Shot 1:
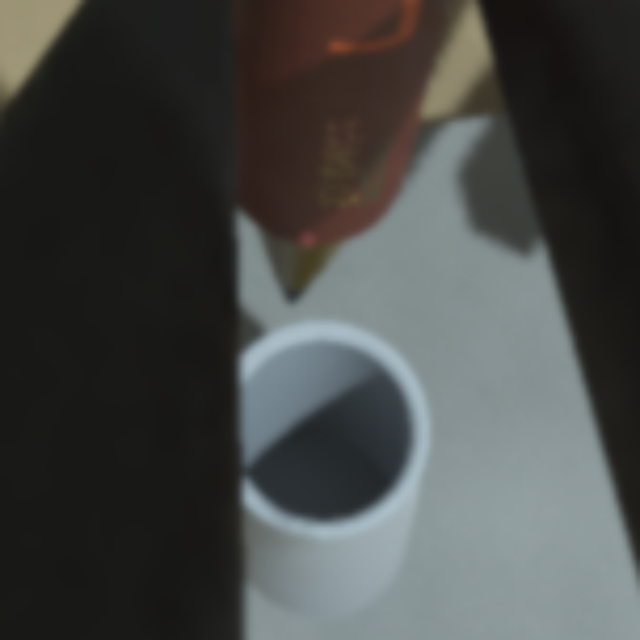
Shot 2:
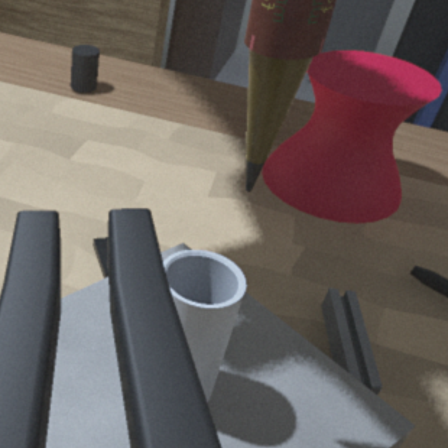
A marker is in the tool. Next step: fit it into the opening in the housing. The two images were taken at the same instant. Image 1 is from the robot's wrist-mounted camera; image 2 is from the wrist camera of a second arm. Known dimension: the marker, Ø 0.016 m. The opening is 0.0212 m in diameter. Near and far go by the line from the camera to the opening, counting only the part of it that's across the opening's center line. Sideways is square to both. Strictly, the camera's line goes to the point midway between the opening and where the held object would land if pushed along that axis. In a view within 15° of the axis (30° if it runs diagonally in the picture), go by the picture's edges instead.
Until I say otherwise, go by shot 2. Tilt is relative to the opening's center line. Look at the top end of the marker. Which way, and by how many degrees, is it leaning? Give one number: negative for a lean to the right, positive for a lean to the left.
+2°
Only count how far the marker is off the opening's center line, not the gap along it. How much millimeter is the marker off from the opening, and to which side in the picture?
5.7 mm to the right
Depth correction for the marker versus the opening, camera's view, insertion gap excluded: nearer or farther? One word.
farther
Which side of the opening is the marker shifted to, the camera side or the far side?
The camera side, 0.8 mm.
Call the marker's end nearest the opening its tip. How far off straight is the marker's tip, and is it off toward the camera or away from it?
2°, away from the camera
